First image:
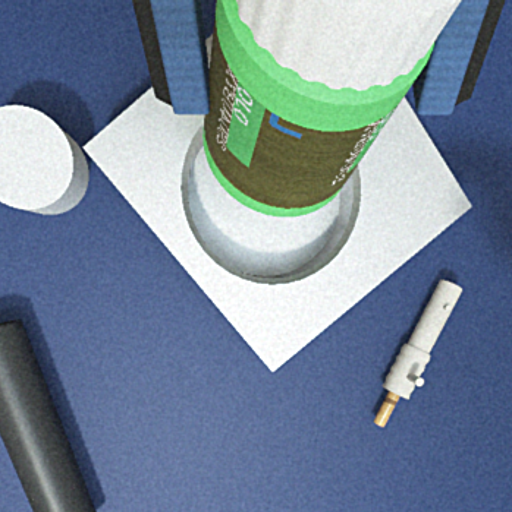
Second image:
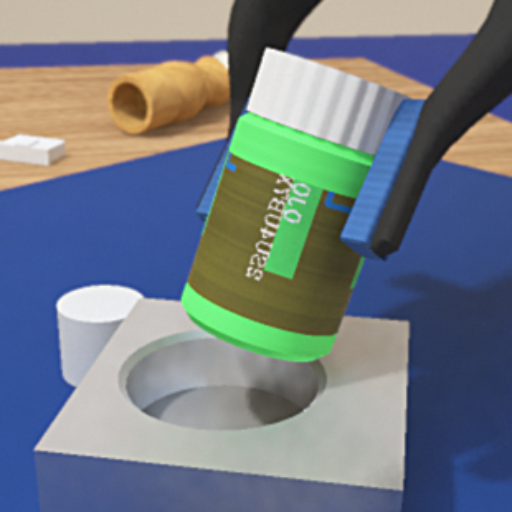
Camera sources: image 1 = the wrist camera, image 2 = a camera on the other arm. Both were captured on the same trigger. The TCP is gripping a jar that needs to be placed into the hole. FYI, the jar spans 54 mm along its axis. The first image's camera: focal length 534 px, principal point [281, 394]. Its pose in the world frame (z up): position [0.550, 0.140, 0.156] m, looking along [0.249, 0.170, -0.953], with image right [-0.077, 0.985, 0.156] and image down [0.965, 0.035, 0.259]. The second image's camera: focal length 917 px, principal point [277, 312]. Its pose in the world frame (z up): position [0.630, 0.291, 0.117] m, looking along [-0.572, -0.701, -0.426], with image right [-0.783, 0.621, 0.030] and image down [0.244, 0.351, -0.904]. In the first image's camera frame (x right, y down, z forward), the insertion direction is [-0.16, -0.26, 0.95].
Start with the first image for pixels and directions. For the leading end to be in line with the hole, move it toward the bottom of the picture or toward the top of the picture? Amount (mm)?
8.2 mm down
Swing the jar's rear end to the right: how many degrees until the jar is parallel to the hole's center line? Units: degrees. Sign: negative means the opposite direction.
-3
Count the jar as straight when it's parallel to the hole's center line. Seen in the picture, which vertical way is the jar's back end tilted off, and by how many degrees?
Up, 20°
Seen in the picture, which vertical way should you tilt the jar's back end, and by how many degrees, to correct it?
Down, 20°
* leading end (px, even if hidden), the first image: [277, 149]
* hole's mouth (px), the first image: [273, 192]
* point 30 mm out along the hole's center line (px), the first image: [296, 175]
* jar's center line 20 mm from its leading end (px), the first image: [299, 89]
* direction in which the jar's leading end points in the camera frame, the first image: [-0.20, 0.09, 0.97]
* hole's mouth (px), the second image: [223, 374]
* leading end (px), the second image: [253, 332]
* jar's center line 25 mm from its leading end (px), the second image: [292, 218]
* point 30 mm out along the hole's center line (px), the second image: [223, 236]
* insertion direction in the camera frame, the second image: [-0.03, 0.90, 0.43]
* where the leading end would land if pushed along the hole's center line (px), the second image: [253, 361]
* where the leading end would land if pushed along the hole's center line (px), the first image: [273, 154]
